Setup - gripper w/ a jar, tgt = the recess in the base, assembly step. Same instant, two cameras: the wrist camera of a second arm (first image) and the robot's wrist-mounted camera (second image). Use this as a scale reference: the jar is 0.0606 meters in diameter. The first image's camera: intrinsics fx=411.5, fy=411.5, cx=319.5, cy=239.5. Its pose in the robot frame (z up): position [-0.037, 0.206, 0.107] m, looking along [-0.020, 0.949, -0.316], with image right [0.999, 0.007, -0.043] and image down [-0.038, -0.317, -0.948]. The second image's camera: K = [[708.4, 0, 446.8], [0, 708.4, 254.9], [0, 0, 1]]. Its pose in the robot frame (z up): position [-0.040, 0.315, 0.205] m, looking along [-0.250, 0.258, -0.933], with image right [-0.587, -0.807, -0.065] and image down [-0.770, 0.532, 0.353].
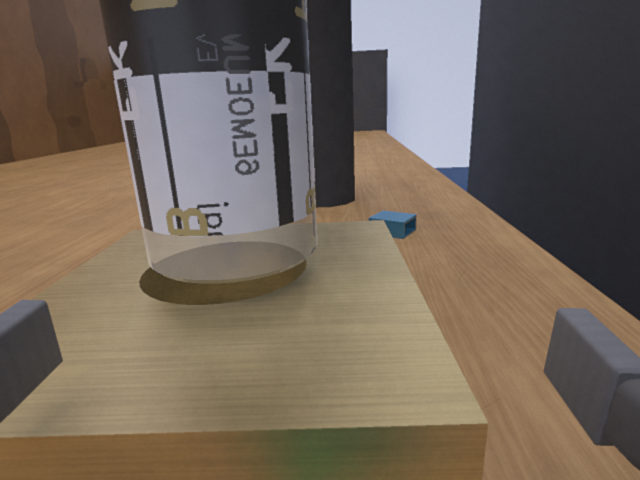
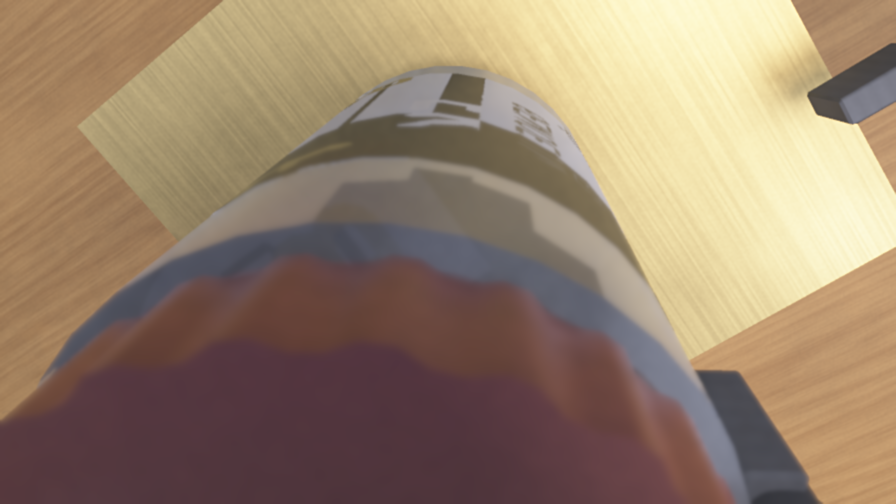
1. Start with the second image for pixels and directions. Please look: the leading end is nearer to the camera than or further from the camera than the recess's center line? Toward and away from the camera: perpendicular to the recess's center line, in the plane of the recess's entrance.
Nearer

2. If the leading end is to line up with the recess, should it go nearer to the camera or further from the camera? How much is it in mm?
6.6 mm further

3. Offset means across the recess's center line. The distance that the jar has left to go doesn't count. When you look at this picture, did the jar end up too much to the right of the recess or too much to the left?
left

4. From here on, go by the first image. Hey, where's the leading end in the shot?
(236, 251)

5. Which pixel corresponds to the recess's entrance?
(226, 267)

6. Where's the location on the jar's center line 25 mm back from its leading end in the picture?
(228, 184)

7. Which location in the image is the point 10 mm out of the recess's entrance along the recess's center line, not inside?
(223, 242)

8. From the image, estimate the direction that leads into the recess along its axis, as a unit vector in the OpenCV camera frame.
[0.04, 0.95, 0.32]

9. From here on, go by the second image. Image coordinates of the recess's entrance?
(452, 225)

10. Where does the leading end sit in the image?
(450, 206)

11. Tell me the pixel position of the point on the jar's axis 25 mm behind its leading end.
(442, 245)

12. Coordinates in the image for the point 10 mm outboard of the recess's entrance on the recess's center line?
(450, 239)

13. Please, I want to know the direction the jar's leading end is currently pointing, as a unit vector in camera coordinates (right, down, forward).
[0.07, -0.35, 0.93]

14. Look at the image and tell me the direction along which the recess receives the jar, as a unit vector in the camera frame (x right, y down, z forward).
[0.07, -0.35, 0.93]

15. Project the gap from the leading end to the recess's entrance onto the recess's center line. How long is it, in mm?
7.6 mm

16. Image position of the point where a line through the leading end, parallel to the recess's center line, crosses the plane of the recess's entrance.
(452, 197)

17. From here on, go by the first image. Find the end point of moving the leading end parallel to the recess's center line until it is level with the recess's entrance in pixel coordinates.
(238, 270)
